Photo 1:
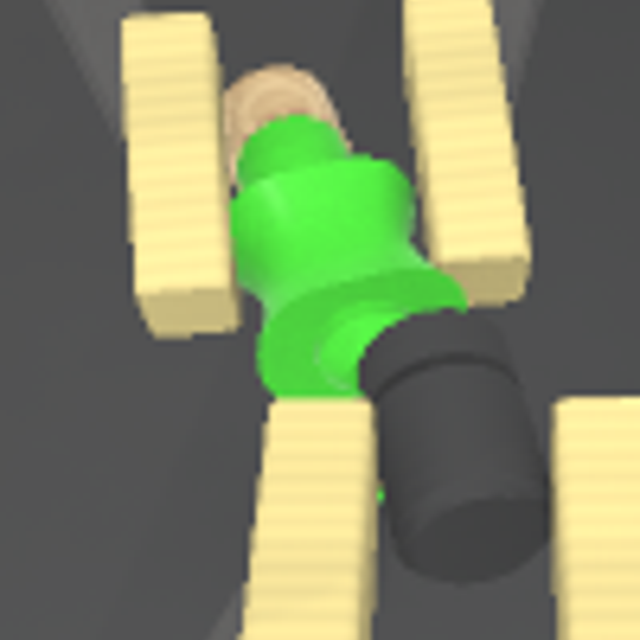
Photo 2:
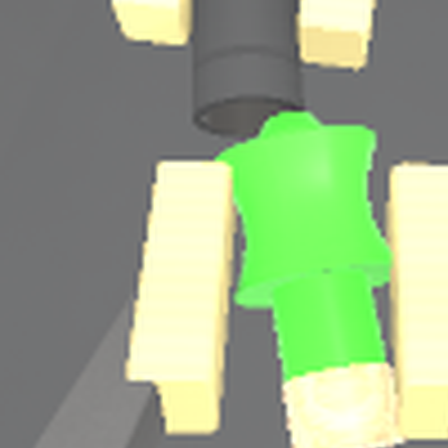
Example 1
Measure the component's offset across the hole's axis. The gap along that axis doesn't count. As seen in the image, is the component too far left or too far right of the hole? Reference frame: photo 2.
Too far right
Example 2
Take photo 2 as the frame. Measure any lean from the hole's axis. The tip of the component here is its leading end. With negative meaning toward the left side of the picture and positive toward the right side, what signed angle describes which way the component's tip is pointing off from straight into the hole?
-7°
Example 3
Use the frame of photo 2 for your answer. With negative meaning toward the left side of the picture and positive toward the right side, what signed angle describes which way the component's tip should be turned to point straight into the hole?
+7°
